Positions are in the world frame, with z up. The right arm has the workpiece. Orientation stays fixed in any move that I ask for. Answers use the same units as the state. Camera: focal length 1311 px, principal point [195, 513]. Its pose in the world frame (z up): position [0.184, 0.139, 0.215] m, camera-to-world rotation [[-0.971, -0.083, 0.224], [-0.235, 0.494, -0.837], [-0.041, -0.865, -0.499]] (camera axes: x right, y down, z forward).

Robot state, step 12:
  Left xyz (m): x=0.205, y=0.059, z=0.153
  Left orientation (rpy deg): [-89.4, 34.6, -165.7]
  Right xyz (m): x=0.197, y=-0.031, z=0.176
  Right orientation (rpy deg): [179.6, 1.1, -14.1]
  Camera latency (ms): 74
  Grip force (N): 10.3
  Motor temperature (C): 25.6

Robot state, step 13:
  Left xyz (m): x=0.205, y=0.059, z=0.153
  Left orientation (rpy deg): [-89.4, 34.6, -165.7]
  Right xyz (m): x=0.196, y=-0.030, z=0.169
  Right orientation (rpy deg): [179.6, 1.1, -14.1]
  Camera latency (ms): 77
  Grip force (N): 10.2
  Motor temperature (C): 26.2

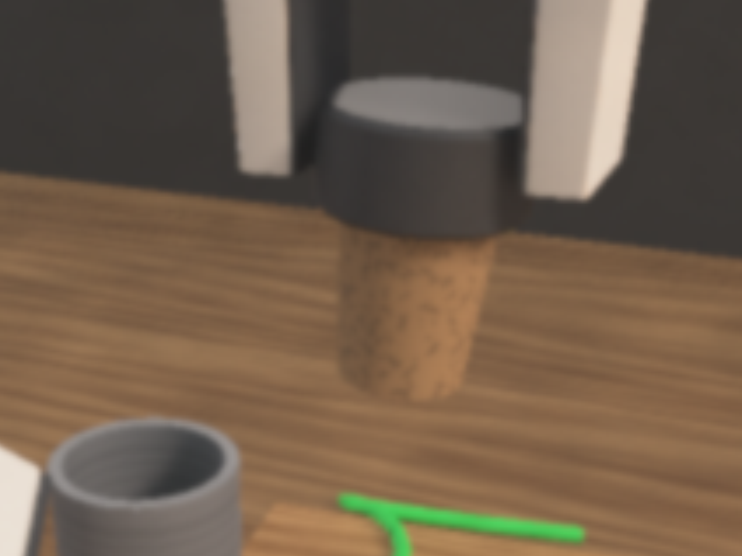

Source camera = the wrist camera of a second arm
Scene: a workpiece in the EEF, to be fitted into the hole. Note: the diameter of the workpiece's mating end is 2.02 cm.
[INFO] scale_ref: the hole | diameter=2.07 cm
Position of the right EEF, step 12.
x=0.197, y=-0.031, z=0.176
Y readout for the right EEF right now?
-0.030
